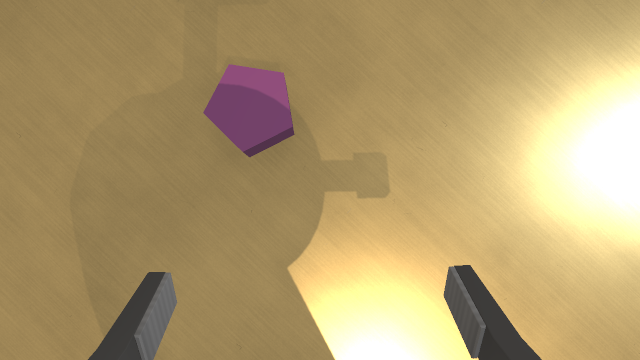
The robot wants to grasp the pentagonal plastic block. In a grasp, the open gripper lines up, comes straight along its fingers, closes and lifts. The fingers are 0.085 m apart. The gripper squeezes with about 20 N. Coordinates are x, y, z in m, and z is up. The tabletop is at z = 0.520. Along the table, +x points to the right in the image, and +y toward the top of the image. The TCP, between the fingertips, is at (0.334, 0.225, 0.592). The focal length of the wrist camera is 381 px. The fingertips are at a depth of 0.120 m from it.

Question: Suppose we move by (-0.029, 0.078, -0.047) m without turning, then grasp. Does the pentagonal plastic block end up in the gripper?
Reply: No

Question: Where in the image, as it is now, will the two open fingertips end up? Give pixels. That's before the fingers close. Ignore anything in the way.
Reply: (149, 85) and (340, 84)

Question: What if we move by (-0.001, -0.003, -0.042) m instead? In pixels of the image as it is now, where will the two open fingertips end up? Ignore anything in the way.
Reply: (208, 273) and (409, 268)

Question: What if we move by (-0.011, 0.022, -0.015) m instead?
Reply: (159, 215) and (399, 211)
